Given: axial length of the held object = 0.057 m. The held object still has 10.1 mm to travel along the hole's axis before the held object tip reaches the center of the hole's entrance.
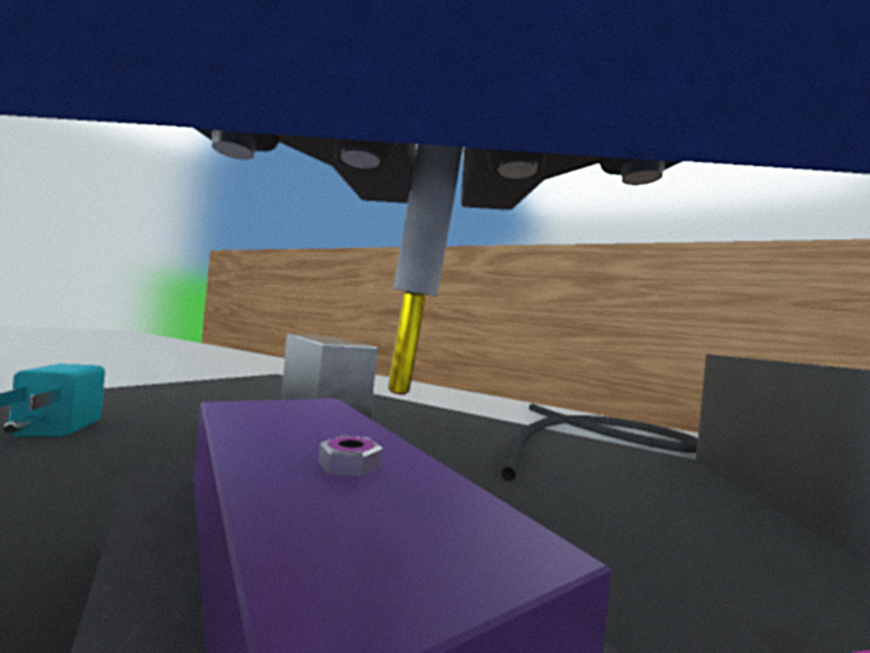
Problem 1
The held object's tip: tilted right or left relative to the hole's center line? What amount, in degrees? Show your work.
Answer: Tip at [398, 392]
30 mm back along its center line: [427, 224]
If it were straight, that would be at [414, 224]
The difference has a component of 12.1 px right
At about 5.7 px/mm, that's 12.1 / 5.7 = 2.1 mm
Its back end leans asin(2.1 / 30) = 4° that way, so its tip points left
Final answer: left, 4°
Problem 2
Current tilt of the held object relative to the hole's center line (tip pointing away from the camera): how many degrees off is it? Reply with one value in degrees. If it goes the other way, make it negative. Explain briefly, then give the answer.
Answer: If it were straight, the held object would be seen about 80° from end-on
It's seen about 77° from end-on
Its back end leans 80 - 77 = 3° towards the camera, so its tip points away from the camera
Final answer: 3
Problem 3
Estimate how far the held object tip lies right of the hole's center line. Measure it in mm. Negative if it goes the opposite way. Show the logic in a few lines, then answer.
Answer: Tip at [398, 392], hole at [351, 444]
Gap along the axis ≈ 10.1 mm
Pushed straight in, it lands at [392, 449]
Its miss has a component of 41.6 px right
Scale that way ≈ 5.66 px/mm
Offset = 41.6 / 5.66 = 7.3 mm
Final answer: 7.3
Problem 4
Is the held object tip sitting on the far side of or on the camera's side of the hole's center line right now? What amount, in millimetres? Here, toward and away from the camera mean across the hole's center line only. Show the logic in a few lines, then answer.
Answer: Tip at [398, 392], hole at [351, 444]
Gap along the axis ≈ 10.1 mm
Pushed straight in, it lands at [392, 449]
Its miss has a component of 3.6 px towards the camera
Scale that way ≈ 1.84 px/mm
Offset = 3.6 / 1.84 = 2.0 mm
Final answer: camera's side, 2.0 mm
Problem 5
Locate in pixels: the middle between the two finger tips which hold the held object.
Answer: [440, 152]
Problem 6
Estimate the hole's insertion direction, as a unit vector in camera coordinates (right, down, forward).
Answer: [-0.10, 1.00, 0.00]
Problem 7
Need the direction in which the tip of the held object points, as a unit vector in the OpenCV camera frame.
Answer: [-0.17, 0.98, 0.04]
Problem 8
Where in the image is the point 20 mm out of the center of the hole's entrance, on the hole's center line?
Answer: [362, 333]
